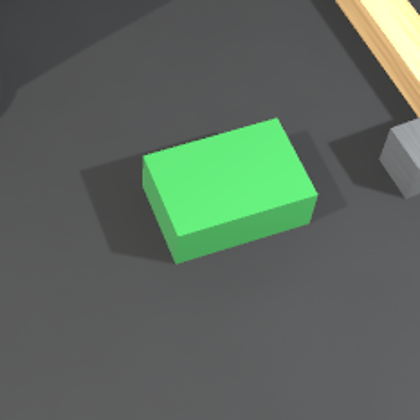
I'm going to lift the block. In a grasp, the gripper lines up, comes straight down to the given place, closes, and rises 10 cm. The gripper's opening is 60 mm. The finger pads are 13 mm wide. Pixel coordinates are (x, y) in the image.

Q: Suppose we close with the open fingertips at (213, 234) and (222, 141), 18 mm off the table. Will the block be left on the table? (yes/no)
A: yes
